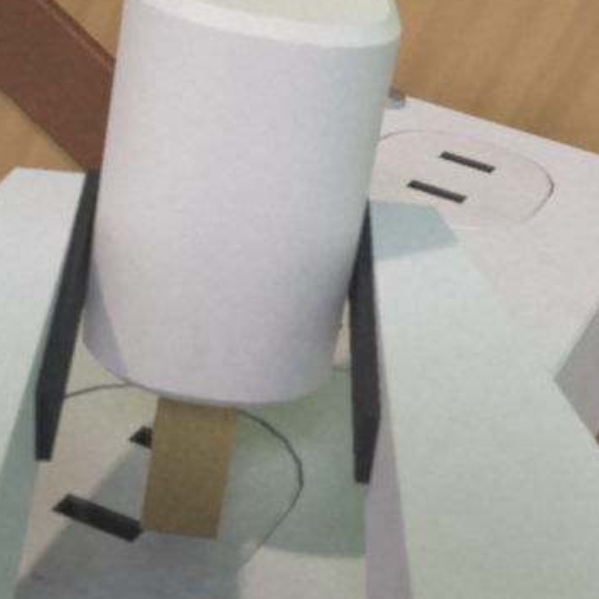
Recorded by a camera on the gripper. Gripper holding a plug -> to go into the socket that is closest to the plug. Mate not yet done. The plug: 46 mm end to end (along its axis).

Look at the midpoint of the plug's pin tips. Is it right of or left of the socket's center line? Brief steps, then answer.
Leading end at (181, 489), socket at (137, 481)
Gap along the axis ≈ 0.5 mm
Pushed straight in, it lands at (181, 494)
Its miss has a component of 44.8 px right
Scale that way ≈ 11.69 px/mm
Offset = 44.8 / 11.69 = 3.8 mm
Final answer: right
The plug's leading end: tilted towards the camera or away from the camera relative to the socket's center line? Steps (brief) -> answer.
If it were straight, the plug would be seen about 55° from end-on
It's seen about 57° from end-on
Its tail end leans 57 - 55 = 2° away from the camera, so its leading end points towards the camera
Final answer: towards
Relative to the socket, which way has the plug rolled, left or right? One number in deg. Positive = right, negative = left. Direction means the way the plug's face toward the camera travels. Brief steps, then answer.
Across its leading end, its midline runs from (145, 485) to (218, 494)
Matched to the socket, that would run from (149, 477) to (214, 502)
So it's rolled about 25° right
Final answer: +25
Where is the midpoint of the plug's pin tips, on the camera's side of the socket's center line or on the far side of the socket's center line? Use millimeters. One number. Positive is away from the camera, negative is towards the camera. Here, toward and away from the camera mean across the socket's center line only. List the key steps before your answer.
Leading end at (181, 489), socket at (137, 481)
Gap along the axis ≈ 0.5 mm
Pushed straight in, it lands at (181, 494)
Its miss has a component of 8.8 px towards the camera
Scale that way ≈ 6.8 px/mm
Offset = 8.8 / 6.8 = 1.3 mm
Final answer: -1.3
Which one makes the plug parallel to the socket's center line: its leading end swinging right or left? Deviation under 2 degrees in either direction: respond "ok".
ok
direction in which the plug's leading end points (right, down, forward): [-0.20, 0.90, 0.39]
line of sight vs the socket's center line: 55 degrees
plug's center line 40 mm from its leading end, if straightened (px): (245, 51)
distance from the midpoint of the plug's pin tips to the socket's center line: 4.0 mm
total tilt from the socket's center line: 3 degrees
